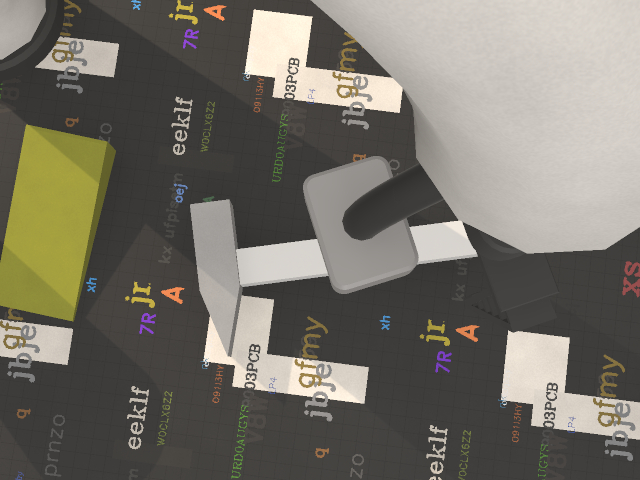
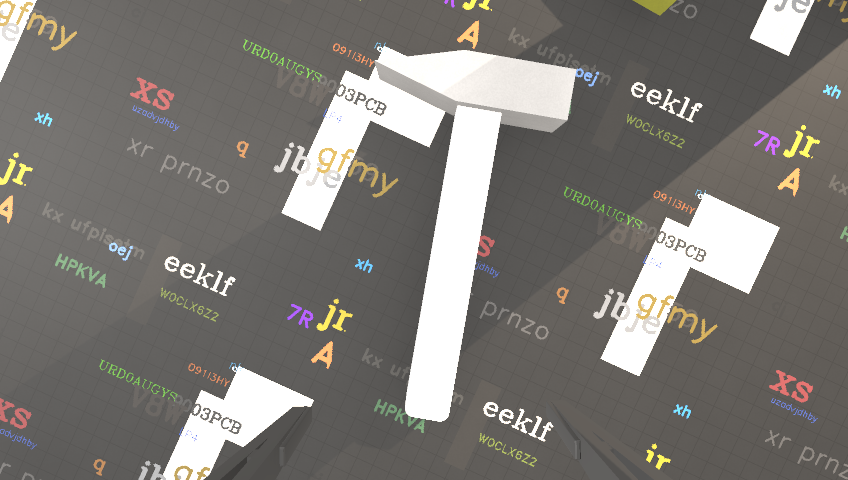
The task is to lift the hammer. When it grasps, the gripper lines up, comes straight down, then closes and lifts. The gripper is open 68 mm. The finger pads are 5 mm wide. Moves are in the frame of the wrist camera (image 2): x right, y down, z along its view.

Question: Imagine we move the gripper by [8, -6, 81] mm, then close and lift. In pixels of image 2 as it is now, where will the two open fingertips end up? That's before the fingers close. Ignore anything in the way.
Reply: [372, 333] and [513, 329]

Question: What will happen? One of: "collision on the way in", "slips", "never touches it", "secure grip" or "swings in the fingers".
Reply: swings in the fingers

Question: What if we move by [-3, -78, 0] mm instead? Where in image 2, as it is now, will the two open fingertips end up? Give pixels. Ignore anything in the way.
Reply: [303, 147] and [536, 141]

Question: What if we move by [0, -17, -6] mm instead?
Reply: [306, 360] and [552, 354]
